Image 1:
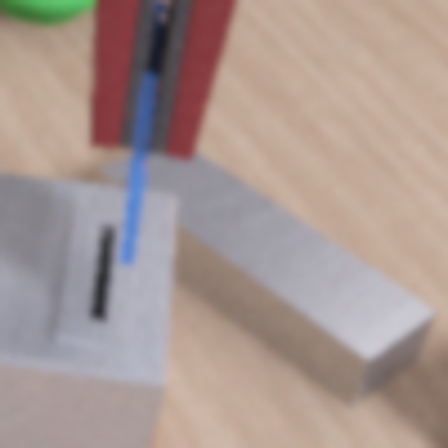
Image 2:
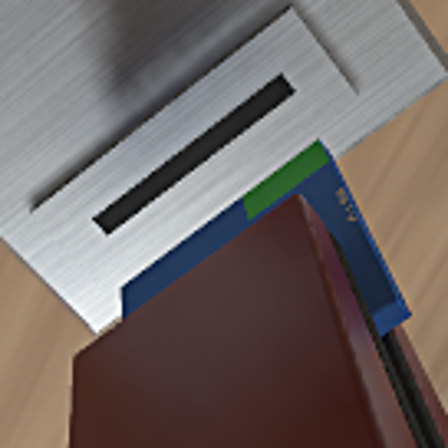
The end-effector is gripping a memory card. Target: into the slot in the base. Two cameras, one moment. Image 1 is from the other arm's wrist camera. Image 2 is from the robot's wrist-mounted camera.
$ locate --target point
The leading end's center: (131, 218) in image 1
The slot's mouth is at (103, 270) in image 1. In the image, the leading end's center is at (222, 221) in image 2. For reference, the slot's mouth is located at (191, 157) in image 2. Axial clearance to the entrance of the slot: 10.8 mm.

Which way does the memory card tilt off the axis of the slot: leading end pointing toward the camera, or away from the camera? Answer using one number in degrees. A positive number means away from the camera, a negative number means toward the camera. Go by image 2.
+1
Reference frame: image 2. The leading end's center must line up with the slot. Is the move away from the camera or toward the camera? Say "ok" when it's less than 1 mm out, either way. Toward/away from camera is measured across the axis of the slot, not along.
toward
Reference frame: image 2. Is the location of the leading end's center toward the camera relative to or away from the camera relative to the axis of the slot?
away
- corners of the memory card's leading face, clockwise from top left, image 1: (129, 174), (142, 175), (133, 266), (119, 265)
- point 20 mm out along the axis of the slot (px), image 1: (119, 167)
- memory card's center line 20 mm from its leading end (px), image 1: (146, 106)
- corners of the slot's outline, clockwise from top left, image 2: (91, 218), (281, 72), (296, 92), (107, 236)
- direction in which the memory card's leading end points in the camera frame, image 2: [-0.05, -0.51, 0.86]
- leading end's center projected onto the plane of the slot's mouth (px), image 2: (210, 176)
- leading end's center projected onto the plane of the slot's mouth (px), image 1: (122, 272)
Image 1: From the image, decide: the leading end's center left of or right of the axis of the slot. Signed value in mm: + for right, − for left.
+3.0
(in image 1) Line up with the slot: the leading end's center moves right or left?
left
